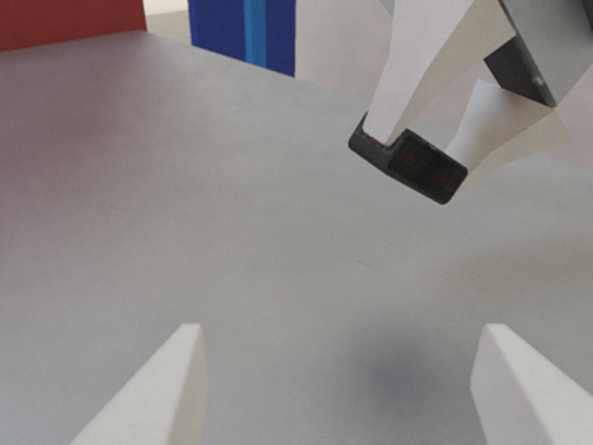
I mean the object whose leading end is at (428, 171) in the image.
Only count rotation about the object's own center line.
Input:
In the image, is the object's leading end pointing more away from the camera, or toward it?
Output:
Toward
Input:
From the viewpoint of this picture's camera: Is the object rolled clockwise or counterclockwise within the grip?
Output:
Counterclockwise
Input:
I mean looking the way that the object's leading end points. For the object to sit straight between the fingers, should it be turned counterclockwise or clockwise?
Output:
Counterclockwise
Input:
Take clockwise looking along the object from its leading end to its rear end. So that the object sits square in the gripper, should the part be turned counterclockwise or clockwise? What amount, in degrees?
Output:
8° clockwise
